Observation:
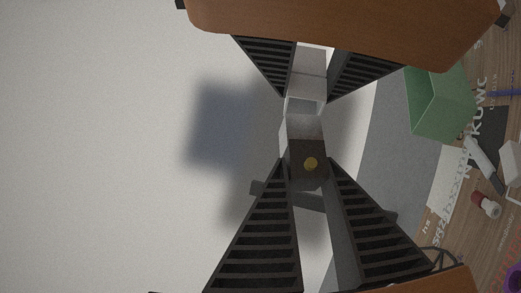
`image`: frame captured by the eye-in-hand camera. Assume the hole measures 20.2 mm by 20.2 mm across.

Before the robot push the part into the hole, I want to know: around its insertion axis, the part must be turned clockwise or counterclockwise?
Counterclockwise
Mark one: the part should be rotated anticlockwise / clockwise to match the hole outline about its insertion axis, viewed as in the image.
anticlockwise
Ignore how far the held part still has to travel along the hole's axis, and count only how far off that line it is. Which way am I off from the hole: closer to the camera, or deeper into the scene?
Closer to the camera.
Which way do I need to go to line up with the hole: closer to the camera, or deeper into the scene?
Deeper into the scene.
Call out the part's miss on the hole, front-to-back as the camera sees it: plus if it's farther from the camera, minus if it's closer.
-3.9 mm
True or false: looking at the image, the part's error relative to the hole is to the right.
False
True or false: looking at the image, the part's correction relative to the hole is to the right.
True
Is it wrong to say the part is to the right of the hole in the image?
Yes
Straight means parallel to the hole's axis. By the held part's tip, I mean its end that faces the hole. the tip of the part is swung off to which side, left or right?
left
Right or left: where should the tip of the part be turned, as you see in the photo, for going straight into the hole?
right
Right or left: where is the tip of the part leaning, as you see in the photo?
left
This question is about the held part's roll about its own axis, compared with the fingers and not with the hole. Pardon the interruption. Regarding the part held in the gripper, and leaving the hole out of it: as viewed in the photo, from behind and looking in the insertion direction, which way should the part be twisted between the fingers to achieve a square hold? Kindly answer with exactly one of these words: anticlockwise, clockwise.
anticlockwise
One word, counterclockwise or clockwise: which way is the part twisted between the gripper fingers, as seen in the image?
clockwise
